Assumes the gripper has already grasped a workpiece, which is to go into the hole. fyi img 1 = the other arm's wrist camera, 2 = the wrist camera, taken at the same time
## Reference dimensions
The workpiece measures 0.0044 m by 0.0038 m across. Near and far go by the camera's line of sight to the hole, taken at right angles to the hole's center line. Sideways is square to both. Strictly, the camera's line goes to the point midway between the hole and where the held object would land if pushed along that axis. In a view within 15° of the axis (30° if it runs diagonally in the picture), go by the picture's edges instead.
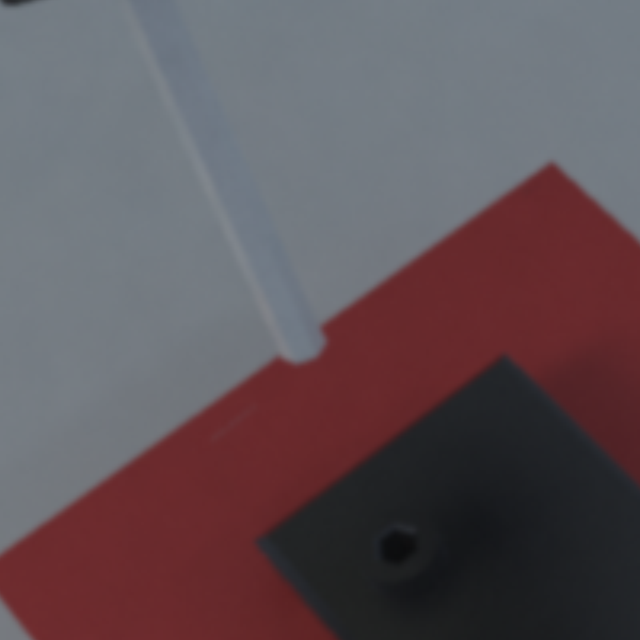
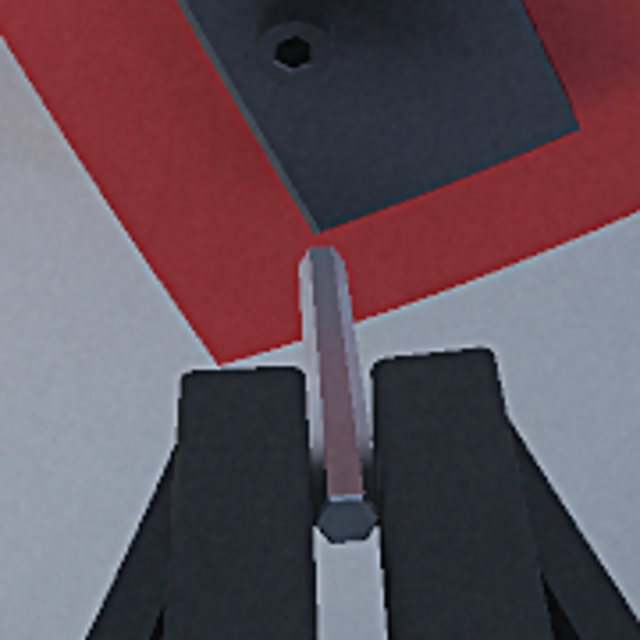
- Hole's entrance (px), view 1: [396, 544]
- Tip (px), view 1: [305, 351]
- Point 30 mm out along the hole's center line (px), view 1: [324, 420]
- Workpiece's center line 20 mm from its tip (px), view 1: [229, 183]
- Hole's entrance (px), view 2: [294, 54]
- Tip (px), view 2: [321, 263]
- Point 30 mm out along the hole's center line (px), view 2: [301, 197]
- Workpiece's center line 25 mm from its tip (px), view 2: [330, 353]
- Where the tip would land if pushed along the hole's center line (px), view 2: [307, 50]
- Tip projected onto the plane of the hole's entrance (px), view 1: [408, 536]
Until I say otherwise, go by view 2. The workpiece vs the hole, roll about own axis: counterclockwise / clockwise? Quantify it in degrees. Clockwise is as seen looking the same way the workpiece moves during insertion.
21° clockwise
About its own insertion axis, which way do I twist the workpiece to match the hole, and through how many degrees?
Counterclockwise, through 21 degrees.
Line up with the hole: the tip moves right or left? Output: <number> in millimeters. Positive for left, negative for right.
+1.6
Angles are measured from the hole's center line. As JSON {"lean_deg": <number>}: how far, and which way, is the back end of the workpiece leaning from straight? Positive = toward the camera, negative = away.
{"lean_deg": 22}
